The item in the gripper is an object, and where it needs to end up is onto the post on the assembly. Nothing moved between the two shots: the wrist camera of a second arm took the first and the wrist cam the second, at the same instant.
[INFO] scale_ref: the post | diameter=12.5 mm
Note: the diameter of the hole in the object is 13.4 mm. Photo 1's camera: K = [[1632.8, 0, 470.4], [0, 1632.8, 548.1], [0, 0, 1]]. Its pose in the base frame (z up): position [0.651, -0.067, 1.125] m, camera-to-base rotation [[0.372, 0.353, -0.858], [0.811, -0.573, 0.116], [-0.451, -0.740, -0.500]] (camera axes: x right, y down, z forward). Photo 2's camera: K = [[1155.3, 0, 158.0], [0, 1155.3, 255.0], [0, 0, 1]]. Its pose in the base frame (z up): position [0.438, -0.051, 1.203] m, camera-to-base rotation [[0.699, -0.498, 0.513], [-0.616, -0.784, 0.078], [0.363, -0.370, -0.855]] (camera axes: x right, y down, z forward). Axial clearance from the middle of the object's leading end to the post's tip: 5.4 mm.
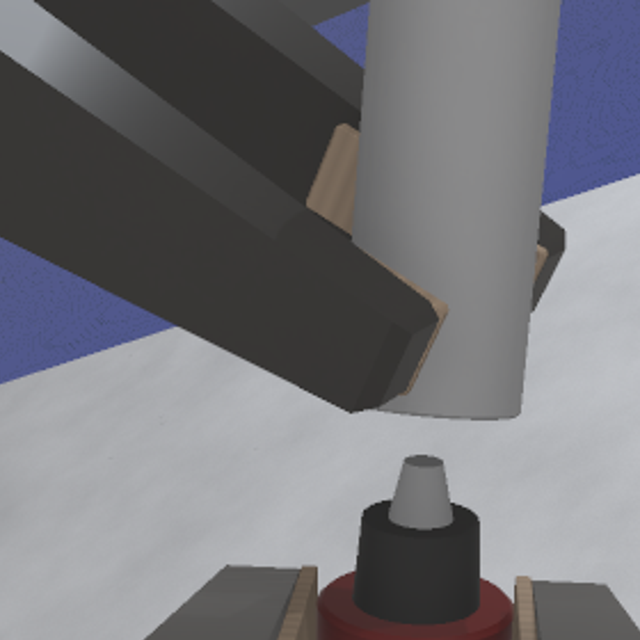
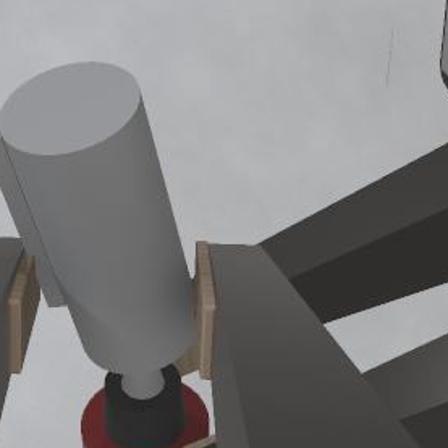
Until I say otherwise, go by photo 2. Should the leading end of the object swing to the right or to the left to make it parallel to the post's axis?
left

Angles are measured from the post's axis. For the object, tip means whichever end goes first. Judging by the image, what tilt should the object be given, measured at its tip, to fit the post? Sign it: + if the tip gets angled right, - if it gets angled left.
-10°

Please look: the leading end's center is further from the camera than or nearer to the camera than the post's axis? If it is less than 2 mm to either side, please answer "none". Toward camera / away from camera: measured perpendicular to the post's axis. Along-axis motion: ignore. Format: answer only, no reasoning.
none

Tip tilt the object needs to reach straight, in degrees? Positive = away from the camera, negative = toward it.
-2°

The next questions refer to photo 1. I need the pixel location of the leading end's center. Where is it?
[429, 407]

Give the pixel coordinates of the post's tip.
[423, 461]

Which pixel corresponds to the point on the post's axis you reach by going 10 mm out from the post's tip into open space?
[429, 358]

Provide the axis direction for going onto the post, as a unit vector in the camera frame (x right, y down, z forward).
[-0.06, 0.93, 0.36]

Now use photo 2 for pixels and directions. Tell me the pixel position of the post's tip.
[141, 356]

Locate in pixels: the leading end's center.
[141, 328]

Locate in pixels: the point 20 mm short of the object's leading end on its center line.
[107, 226]

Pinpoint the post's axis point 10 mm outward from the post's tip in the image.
[138, 306]

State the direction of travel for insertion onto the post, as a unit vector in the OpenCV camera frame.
[0.03, 0.74, 0.68]

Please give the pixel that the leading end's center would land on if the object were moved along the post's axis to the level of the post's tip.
[142, 354]

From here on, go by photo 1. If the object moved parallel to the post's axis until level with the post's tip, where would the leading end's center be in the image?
[427, 462]
